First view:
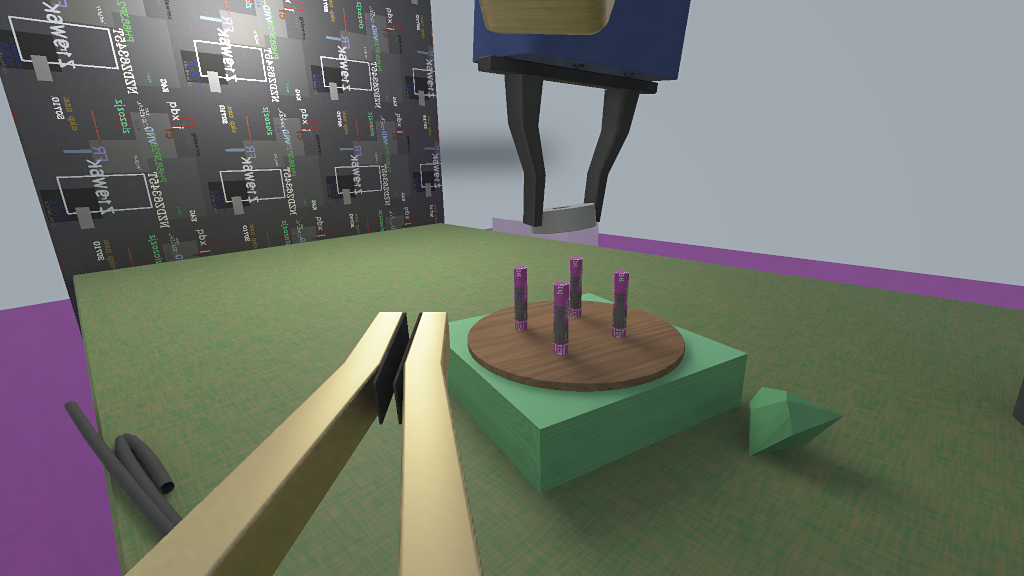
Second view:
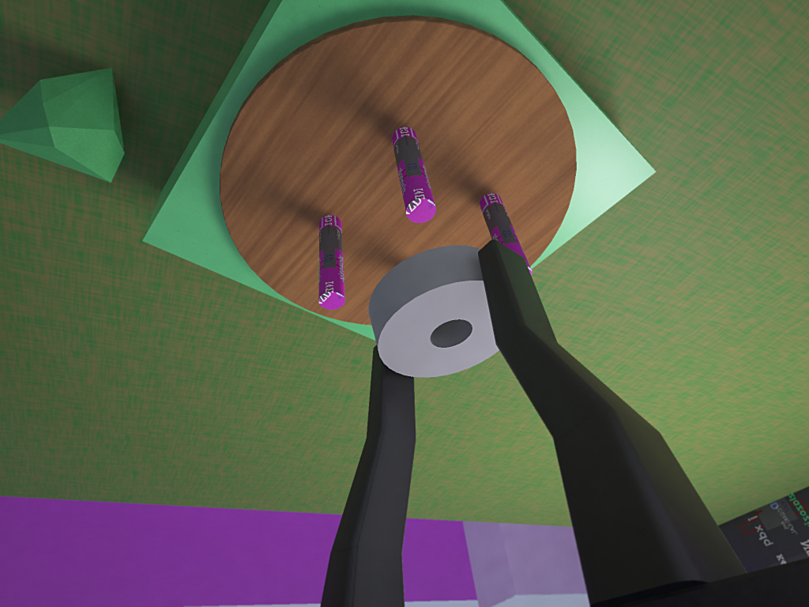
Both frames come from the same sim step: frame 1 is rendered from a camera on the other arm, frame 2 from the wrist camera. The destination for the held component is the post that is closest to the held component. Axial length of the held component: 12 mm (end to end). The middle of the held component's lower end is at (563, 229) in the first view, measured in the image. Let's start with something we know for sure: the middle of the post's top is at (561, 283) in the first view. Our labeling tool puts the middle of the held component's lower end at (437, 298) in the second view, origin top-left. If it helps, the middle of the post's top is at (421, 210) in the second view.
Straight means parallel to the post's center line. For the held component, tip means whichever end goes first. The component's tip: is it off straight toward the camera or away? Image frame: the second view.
Toward, by 3°.
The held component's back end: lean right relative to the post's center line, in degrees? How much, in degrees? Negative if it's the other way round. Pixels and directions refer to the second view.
7
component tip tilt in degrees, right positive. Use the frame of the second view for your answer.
-7
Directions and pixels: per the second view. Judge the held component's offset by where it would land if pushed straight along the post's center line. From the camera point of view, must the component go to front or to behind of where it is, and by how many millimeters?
To front, 5.6 mm
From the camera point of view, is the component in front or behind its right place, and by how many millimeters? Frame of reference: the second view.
Behind, 5.6 mm
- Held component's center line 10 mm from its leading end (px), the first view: (561, 211)
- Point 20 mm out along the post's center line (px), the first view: (561, 249)
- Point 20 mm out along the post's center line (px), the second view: (431, 254)
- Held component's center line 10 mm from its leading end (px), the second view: (448, 326)
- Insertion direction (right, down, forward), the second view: [-0.12, -0.73, 0.68]
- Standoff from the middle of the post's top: 31.2 mm
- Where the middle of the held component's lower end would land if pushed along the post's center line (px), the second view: (421, 225)
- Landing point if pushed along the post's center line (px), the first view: (563, 280)
